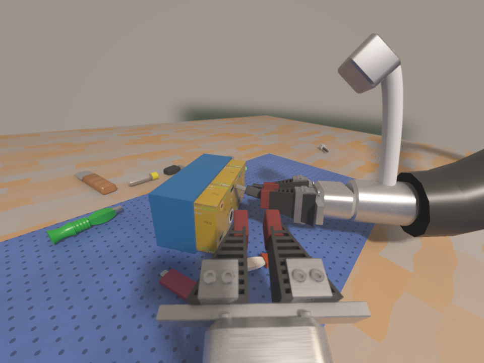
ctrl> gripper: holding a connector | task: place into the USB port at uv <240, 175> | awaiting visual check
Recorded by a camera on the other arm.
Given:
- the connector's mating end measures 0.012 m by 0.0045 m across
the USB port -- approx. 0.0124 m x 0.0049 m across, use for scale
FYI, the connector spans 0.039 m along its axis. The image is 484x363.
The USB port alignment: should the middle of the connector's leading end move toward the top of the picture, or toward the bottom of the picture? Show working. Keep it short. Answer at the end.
Leading end at [237, 186], USB port at [240, 175]
Gap along the axis ≈ 3.2 mm
Pushed straight in, it lands at [234, 186]
Its miss has a component of 11.0 px toward the bottom of the picture
Scale that way ≈ 0.83 px/mm
Offset = 11.0 / 0.83 = 13.3 mm
Answer: Up
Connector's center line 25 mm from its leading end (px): [257, 193]
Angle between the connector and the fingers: 15 degrees
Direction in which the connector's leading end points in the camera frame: [-0.93, -0.31, 0.20]
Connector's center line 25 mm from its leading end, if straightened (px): [258, 189]
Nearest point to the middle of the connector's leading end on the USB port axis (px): [242, 176]
